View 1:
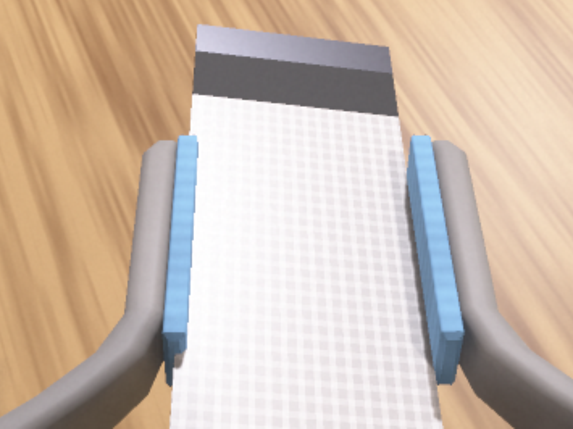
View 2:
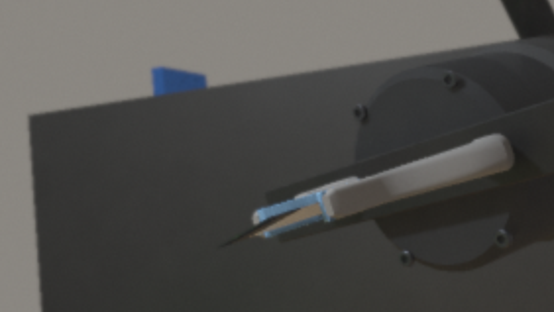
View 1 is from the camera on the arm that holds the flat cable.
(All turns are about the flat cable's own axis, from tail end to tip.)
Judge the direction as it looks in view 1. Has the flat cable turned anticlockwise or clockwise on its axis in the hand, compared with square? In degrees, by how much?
9 degrees clockwise

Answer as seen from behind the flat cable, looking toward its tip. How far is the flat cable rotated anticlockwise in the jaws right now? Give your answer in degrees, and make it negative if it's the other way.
-9

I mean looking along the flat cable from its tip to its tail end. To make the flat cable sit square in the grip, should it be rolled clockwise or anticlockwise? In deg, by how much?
9 degrees clockwise
